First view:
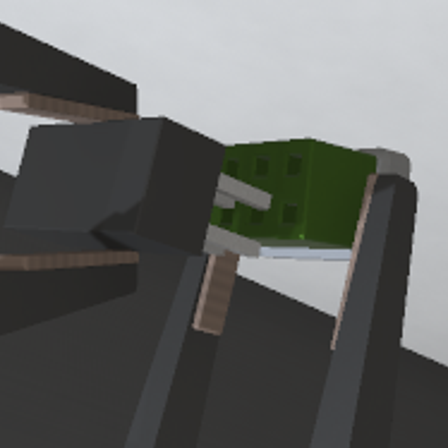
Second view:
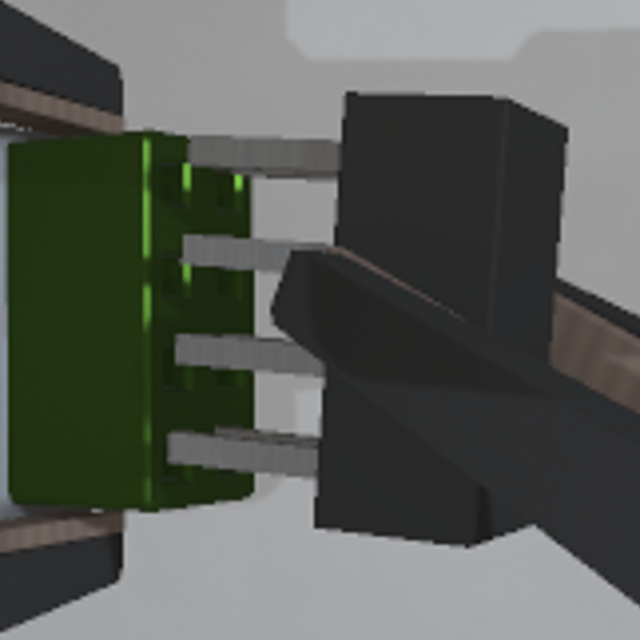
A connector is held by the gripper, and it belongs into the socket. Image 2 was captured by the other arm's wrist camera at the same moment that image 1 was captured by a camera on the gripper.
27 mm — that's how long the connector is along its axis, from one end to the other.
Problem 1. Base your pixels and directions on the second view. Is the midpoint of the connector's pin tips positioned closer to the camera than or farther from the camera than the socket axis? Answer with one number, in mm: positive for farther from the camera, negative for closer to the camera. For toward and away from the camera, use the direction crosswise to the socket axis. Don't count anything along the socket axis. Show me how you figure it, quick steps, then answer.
The second view: leading end at (208, 300), socket at (204, 322)
The first view: leading end at (208, 224), socket at (242, 190)
Let g be the gap along the axis, d the offset away from the second view's camera, and s the offset downward in the second view
s ≈ -1.8 mm
In the second view it looks 0.4 mm out along the axis: 0.82 g + 0.58 d = 0.4
In the first view it looks 6.7 mm across the axis (down is positive): -0.98 d - 0.18 s = 6.7
Solving: g = 5.1 mm, d = -6.5 mm
So: -6.5
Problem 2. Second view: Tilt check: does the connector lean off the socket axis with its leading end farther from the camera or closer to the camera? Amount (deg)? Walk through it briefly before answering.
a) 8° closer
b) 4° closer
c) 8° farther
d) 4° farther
If it were straight, the connector would be seen about 55° from end-on
It's seen about 63° from end-on
Its rear end leans 63 - 55 = 8° farther from the camera, so its leading end points closer to the camera
So: a
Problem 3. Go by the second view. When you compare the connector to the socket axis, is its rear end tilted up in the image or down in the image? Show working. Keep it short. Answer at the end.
Leading end at (208, 300)
20 mm back along its center line: (434, 318)
If it were straight, that would be at (420, 295)
The difference has a component of 23.1 px down in the image
At about 12.77 px/mm, that's 23.1 / 12.77 = 1.8 mm
Its rear end leans asin(1.8 / 20) = 5° that way, so its leading end points up in the image
So: down
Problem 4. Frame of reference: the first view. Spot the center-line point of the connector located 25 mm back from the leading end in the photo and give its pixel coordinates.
(90, 179)
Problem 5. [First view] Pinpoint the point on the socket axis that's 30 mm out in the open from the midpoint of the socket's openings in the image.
(89, 159)
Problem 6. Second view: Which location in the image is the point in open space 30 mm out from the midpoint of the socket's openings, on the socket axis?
(513, 317)
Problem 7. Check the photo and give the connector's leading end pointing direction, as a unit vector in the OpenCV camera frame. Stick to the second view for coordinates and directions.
[-0.93, -0.09, 0.35]
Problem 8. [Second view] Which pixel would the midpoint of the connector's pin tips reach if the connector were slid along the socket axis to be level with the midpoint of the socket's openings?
(159, 301)
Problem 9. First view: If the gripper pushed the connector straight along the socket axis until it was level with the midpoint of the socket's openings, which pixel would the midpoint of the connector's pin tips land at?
(232, 228)
